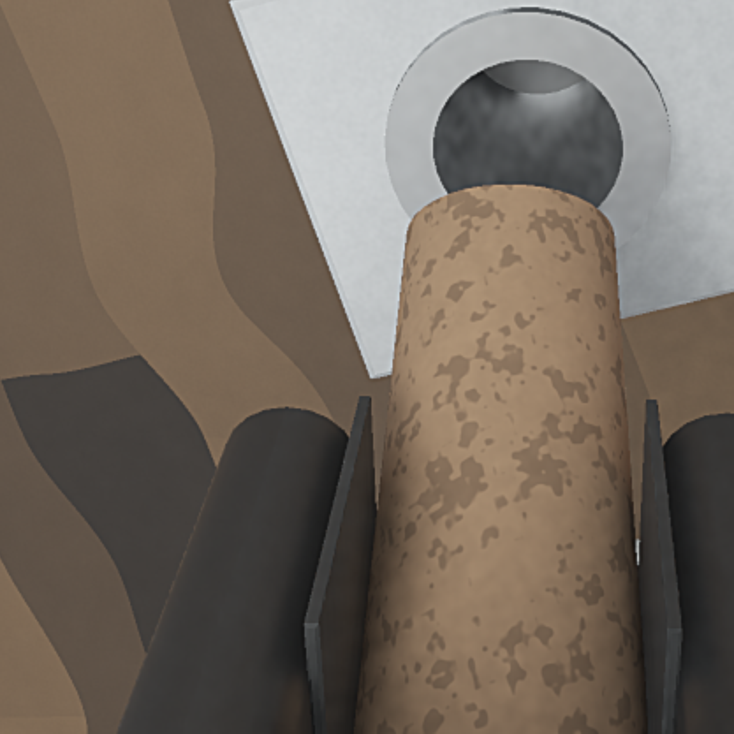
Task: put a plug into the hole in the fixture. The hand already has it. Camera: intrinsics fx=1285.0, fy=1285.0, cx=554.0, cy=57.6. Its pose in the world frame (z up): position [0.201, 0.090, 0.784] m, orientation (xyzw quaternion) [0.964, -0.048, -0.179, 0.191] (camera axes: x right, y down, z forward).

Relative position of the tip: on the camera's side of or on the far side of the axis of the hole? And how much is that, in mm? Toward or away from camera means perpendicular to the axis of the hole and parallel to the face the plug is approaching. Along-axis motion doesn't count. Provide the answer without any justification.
0.8 mm to the camera's side
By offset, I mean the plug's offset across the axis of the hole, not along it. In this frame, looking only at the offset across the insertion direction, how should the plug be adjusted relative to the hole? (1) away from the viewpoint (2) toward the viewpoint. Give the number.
1
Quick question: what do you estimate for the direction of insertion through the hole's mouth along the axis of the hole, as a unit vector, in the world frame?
[-0.33, -0.04, -0.94]
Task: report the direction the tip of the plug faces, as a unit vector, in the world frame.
[-0.21, 0.51, -0.83]
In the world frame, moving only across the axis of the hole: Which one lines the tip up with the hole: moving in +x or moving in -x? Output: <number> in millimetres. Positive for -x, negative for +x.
-0.7
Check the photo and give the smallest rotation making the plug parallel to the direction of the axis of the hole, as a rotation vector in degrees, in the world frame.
[-31, 5, 11]
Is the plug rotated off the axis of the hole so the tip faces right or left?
Left
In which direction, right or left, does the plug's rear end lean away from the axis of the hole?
Right
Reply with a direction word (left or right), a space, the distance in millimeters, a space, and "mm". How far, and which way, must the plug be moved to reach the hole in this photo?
right 0.9 mm
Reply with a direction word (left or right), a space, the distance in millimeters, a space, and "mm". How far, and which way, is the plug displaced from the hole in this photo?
left 0.9 mm
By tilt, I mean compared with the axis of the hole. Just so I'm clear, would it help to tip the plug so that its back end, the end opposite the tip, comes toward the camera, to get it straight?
Yes
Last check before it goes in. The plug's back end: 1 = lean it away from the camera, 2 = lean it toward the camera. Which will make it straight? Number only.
2
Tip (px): (510, 240)
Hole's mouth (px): (527, 149)
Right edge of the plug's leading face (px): (614, 242)
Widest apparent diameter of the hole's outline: 190 px
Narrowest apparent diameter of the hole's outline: 175 px
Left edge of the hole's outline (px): (432, 141)
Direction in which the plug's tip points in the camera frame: [-0.01, -0.79, 0.61]
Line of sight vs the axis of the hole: 22.8°
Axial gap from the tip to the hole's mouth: 23.2 mm
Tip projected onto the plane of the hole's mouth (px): (519, 141)
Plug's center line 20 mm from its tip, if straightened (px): (499, 360)
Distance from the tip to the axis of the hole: 1.3 mm
